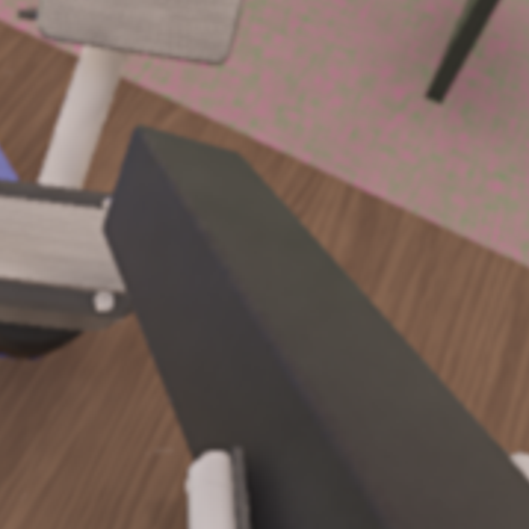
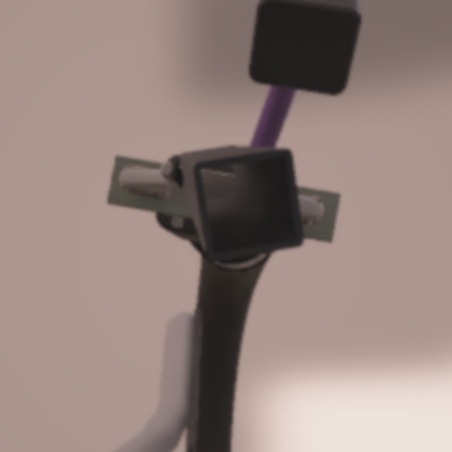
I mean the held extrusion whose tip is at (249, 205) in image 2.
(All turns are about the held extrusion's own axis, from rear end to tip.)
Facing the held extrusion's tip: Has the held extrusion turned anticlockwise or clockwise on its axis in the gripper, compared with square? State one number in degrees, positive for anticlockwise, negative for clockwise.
18
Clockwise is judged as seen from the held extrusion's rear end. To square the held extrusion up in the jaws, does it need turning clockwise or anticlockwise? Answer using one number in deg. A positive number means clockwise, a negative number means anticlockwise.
-18
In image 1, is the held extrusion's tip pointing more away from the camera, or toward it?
Away
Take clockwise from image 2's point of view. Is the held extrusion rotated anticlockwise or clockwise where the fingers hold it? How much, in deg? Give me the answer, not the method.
Anticlockwise, 18°
